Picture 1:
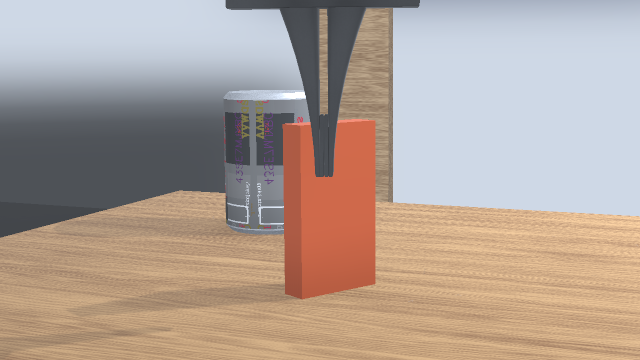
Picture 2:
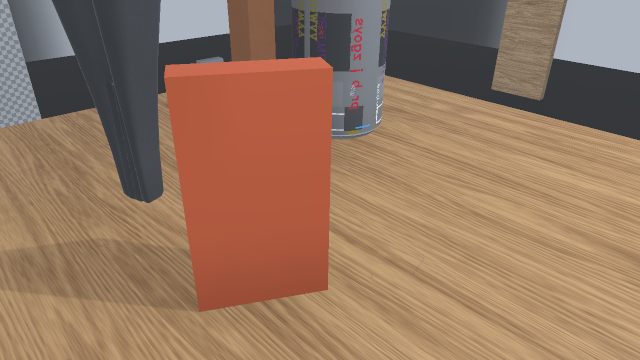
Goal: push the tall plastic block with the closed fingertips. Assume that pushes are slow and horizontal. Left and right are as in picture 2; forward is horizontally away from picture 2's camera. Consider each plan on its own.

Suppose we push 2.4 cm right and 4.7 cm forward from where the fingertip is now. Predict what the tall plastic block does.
It starts to tip over.

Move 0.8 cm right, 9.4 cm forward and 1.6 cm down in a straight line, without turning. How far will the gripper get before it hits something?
About 2.7 cm

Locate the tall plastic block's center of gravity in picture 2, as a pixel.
[256, 191]

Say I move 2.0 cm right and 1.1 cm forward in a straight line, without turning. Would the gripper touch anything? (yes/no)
no

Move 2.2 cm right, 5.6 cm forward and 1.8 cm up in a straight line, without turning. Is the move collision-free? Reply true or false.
false

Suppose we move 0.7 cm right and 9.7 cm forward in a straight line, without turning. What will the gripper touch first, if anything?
The tall plastic block
